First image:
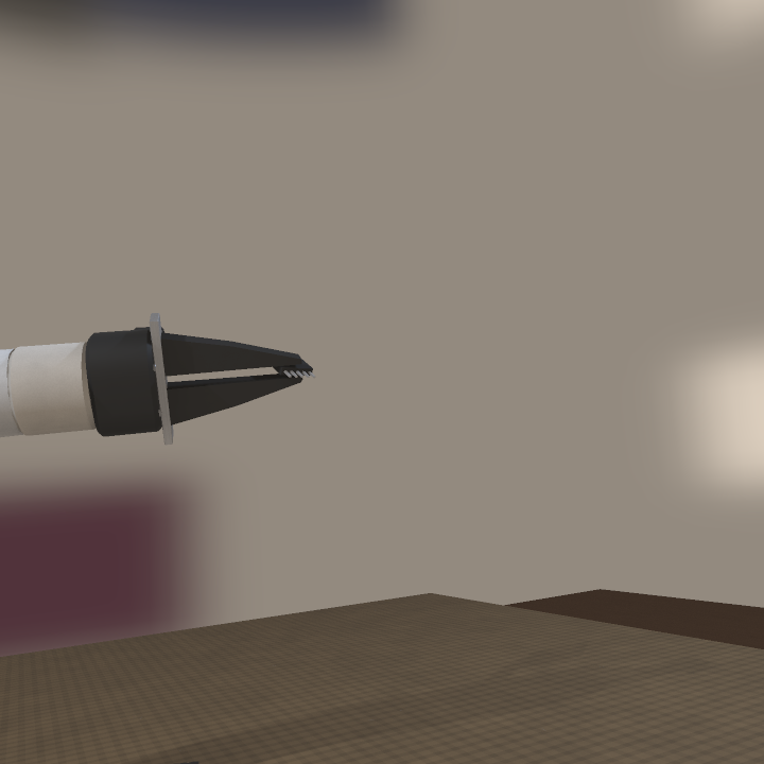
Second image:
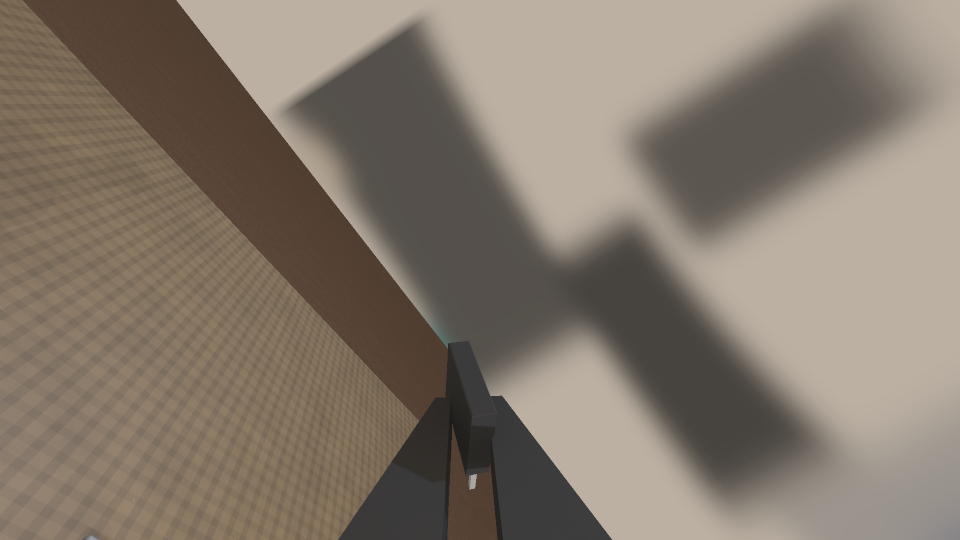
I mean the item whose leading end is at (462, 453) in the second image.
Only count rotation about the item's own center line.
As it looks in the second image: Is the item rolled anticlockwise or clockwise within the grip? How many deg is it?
anticlockwise, 13 degrees

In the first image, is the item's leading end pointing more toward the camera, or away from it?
toward
